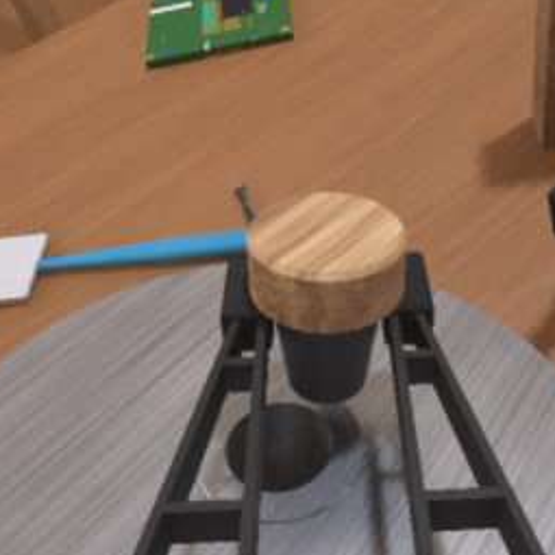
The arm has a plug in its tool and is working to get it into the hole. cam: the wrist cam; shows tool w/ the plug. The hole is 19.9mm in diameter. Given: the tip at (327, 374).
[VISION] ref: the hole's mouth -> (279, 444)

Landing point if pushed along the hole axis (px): (328, 405)

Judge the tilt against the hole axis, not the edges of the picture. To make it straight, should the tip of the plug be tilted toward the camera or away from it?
The tip should be tilted 4° away from the camera.

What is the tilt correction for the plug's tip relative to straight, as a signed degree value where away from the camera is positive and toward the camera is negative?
+4°
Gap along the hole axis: 8.6 mm
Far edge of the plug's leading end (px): (324, 348)

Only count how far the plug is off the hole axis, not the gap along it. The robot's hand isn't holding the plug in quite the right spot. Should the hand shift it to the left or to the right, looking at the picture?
It should shift it to the left.

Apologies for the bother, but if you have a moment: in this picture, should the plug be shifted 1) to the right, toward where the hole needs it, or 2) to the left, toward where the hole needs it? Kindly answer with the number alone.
2

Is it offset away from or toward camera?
Away

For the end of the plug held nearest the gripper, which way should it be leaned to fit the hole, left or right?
left
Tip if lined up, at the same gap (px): (276, 414)
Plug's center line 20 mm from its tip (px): (327, 289)
